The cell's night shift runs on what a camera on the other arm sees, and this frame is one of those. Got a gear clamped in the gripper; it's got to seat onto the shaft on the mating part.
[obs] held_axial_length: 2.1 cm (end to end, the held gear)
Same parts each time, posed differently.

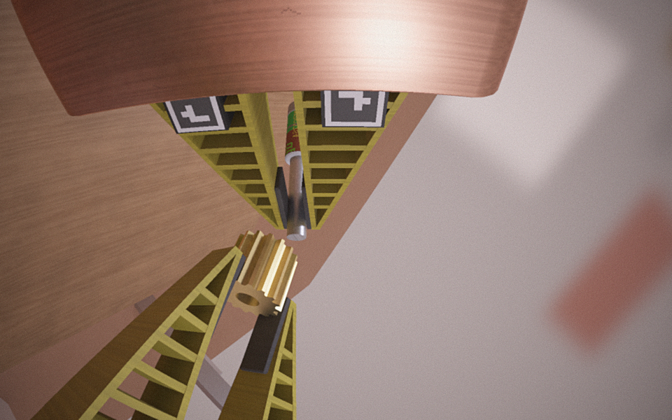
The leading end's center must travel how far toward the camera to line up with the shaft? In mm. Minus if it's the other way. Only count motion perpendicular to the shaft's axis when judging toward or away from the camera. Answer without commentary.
-13.2
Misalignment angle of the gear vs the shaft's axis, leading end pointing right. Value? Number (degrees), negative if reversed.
16
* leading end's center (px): (266, 251)
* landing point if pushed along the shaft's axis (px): (268, 224)
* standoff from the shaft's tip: 10.9 mm

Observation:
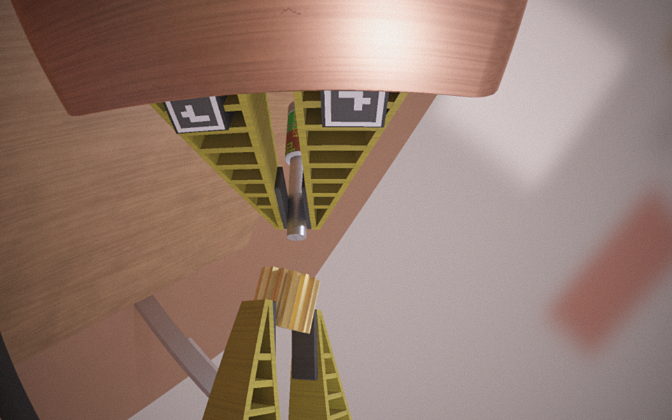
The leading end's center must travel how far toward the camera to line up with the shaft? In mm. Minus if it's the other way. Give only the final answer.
-3.0
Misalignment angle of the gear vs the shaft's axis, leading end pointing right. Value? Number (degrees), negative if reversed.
12
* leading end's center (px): (290, 275)
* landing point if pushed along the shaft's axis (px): (291, 234)
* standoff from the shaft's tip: 17.3 mm

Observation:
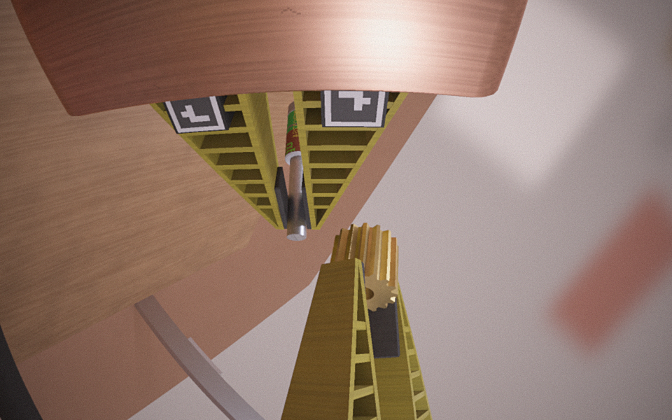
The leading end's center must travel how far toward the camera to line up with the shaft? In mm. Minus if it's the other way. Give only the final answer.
-16.1
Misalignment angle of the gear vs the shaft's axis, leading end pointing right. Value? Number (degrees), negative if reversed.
10
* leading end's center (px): (366, 245)
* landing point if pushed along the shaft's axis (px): (364, 221)
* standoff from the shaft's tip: 9.6 mm

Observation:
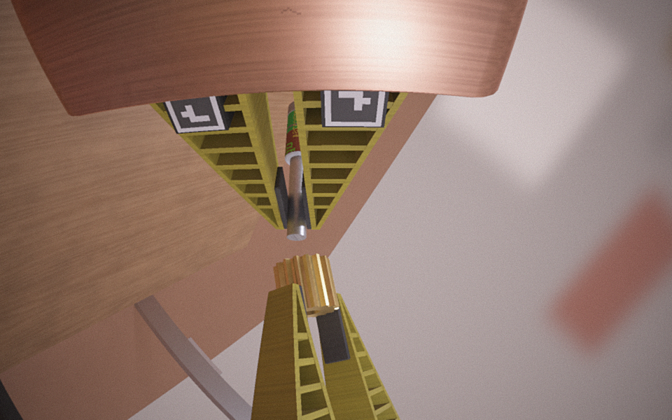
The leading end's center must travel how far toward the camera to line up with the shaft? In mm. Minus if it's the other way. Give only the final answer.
2.9
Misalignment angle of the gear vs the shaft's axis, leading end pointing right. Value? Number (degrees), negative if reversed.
-10
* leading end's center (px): (301, 264)
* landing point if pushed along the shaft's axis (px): (301, 239)
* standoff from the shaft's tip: 11.1 mm

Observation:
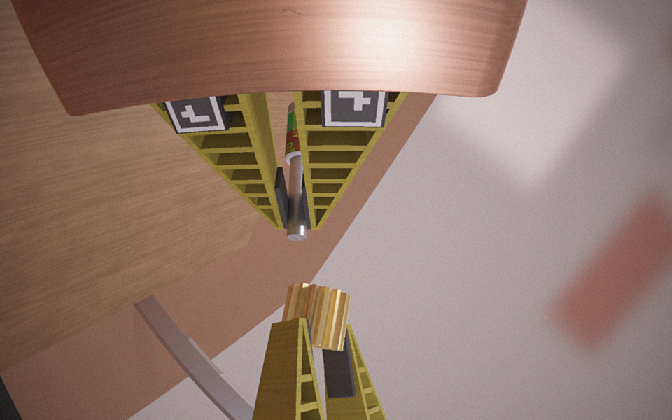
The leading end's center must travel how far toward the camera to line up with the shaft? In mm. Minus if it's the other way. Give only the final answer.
-6.4
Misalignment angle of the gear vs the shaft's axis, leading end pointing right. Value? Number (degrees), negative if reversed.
11
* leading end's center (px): (319, 292)
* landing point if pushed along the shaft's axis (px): (318, 232)
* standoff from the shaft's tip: 24.5 mm

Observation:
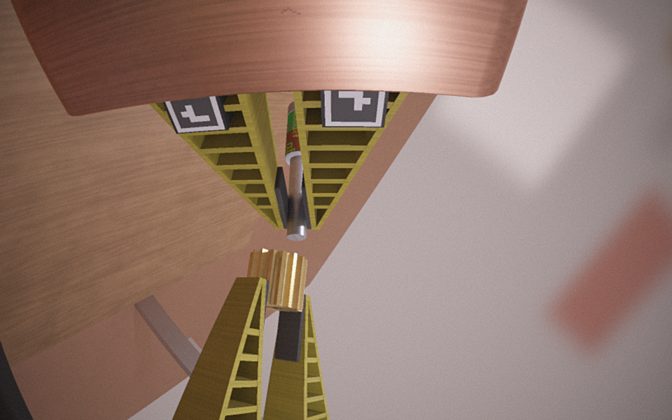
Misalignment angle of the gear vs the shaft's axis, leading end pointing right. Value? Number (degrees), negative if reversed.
6
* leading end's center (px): (278, 257)
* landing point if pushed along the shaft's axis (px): (279, 237)
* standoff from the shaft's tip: 9.0 mm
